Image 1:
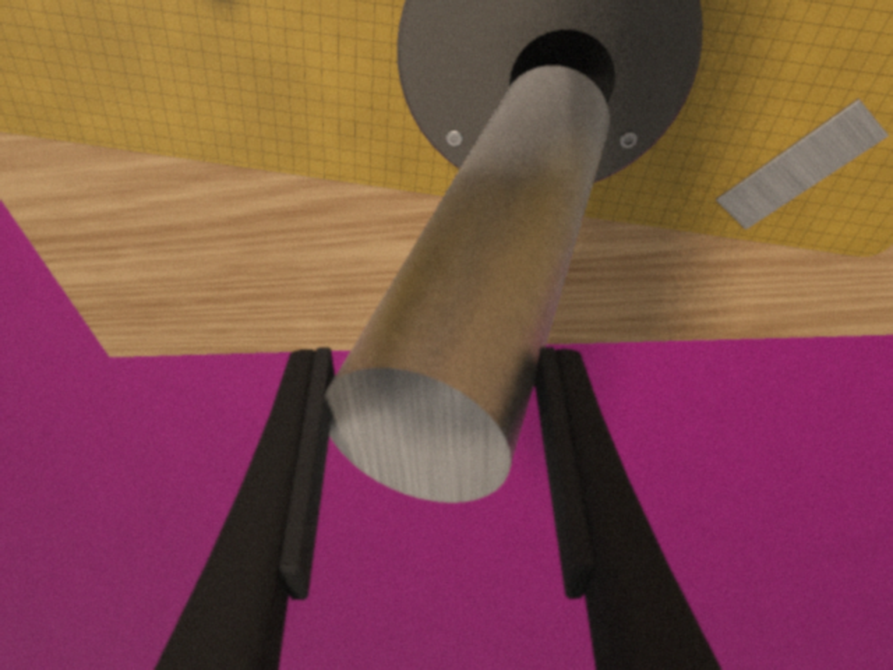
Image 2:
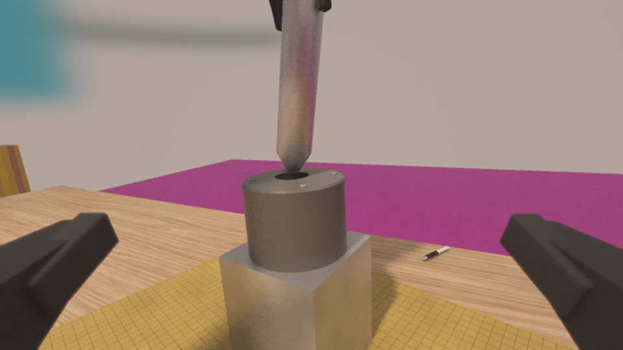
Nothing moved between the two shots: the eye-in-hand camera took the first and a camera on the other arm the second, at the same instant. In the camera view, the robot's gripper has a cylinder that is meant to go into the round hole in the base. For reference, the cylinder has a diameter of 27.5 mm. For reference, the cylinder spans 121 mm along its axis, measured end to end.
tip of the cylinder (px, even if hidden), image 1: [564, 95]
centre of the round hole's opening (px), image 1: [561, 82]
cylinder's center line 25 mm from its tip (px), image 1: [546, 136]
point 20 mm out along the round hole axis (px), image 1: [563, 117]
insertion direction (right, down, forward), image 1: [0.11, -0.69, 0.72]
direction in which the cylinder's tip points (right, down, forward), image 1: [0.31, -0.64, 0.71]
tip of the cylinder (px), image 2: [292, 171]
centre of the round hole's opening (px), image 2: [291, 175]
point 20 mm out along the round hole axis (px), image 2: [290, 150]
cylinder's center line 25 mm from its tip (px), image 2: [294, 141]
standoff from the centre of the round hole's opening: 2.9 mm
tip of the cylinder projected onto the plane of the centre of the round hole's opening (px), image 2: [292, 175]
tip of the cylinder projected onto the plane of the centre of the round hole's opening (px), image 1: [563, 90]
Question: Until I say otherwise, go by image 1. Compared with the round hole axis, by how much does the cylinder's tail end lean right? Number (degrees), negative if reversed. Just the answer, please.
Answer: -11
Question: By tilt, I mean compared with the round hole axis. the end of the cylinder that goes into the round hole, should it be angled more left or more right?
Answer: left
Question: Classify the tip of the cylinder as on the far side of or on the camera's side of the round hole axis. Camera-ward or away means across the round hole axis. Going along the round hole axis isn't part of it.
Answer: far side
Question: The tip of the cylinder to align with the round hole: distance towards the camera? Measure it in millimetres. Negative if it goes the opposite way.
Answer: 2.3
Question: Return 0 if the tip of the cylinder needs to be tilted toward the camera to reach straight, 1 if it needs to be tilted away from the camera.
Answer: 0
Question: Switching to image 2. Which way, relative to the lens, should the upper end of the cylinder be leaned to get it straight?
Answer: Away from the lens
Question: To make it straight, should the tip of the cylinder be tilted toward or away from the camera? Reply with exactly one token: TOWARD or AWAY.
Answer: TOWARD
